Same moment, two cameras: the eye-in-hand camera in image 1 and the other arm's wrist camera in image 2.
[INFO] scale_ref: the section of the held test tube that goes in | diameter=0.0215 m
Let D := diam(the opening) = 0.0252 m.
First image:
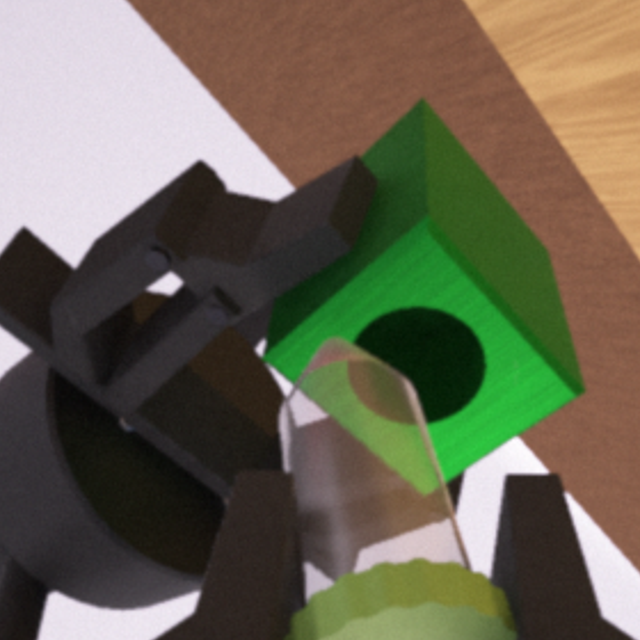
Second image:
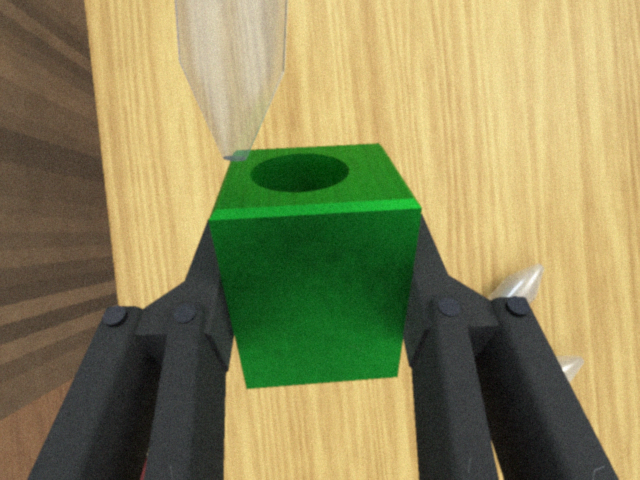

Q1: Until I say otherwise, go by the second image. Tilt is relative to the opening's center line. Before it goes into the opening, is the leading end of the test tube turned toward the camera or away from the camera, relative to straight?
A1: toward
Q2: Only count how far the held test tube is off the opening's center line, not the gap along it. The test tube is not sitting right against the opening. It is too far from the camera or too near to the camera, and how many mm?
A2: Too near to the camera, by 4.0 mm.
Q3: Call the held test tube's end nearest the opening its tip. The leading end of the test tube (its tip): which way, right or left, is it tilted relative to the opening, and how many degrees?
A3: Left, 7.8°
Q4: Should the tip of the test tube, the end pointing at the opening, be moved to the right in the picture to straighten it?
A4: Yes
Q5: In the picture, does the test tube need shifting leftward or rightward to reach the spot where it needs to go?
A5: It needs shifting rightward.
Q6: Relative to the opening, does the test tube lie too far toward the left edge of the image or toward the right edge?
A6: It lies too far toward the left edge.
